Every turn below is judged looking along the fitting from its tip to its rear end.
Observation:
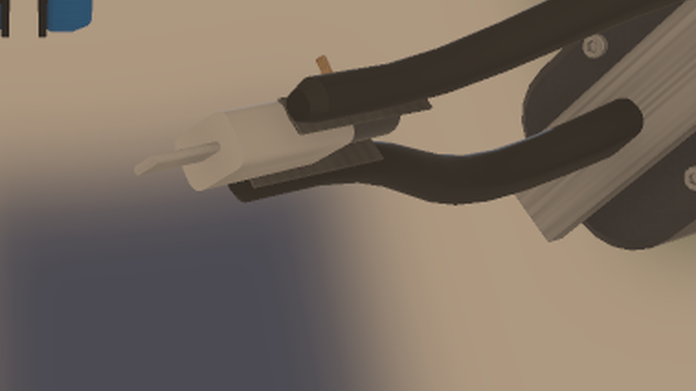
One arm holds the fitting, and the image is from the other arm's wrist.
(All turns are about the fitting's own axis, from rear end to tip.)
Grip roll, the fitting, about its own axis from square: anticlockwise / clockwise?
Clockwise

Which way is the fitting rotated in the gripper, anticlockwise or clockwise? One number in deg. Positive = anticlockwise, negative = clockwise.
-14
